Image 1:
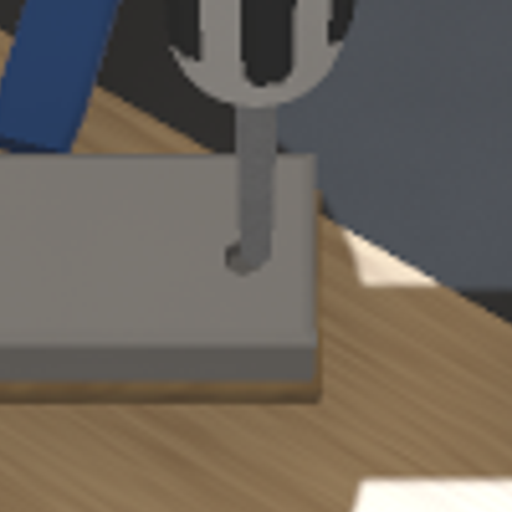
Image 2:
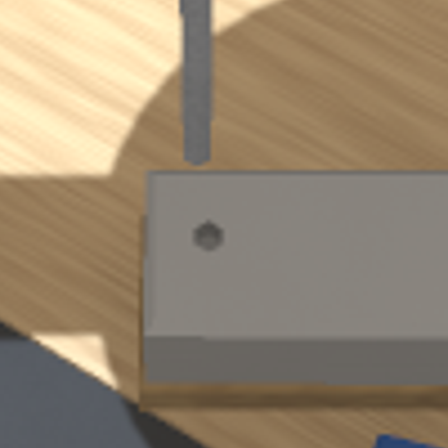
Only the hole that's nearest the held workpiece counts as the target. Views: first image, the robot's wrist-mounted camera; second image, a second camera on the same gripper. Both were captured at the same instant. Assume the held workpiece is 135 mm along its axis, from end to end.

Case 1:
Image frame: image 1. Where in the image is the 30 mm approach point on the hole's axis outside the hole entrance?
[240, 175]

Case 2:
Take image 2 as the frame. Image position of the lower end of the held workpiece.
[196, 154]

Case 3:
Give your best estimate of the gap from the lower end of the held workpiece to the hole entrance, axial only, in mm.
16.0

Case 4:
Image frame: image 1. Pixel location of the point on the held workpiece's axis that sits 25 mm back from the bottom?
[256, 179]

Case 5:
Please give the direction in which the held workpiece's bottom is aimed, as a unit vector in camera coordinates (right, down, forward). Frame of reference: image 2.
[0.00, 0.61, 0.80]

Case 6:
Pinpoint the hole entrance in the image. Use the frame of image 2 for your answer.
[208, 235]

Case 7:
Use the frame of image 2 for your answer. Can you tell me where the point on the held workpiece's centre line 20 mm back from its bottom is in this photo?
[196, 81]

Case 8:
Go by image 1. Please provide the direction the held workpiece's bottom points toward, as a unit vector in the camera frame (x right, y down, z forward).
[0.00, 0.40, 0.92]

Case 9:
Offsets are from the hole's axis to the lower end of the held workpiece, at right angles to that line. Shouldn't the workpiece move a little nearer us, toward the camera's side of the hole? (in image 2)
Yes

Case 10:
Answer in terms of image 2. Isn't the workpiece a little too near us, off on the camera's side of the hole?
No

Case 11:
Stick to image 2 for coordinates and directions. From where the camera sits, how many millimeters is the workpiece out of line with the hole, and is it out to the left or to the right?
1.7 mm, to the left

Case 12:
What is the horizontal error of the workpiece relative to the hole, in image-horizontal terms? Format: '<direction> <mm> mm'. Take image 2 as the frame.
left 1.7 mm

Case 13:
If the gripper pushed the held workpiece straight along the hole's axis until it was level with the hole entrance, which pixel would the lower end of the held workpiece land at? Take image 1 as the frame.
[256, 291]

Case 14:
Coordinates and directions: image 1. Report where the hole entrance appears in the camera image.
[242, 257]

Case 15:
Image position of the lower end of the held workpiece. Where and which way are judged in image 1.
[256, 251]

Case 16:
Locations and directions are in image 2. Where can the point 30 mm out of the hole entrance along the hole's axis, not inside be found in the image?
[209, 134]

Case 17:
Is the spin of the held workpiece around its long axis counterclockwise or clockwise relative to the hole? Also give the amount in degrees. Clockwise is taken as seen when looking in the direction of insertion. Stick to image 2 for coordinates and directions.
Unclear from this view: somewhere between 12° clockwise and 27° counterclockwise. A closer look or another angle would help.

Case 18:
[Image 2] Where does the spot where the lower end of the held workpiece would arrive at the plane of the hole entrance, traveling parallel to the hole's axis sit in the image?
[196, 206]

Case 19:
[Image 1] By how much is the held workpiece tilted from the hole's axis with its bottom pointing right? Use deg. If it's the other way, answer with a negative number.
0

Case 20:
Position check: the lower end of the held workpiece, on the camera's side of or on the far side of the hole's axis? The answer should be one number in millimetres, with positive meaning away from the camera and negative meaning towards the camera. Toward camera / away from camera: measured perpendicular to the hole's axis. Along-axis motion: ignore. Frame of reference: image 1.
-4.3

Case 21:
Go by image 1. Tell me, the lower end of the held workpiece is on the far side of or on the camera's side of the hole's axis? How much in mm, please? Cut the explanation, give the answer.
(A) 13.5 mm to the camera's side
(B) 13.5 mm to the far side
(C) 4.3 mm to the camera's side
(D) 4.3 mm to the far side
C
